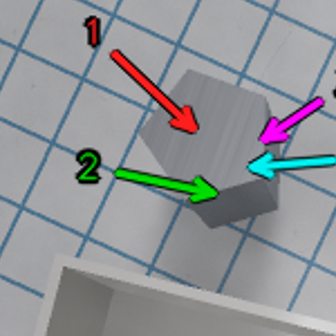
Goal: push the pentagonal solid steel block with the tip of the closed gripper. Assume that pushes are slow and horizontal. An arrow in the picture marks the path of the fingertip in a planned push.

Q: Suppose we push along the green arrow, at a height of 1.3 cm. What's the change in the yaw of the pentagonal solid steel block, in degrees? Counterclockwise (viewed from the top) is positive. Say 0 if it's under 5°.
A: 22
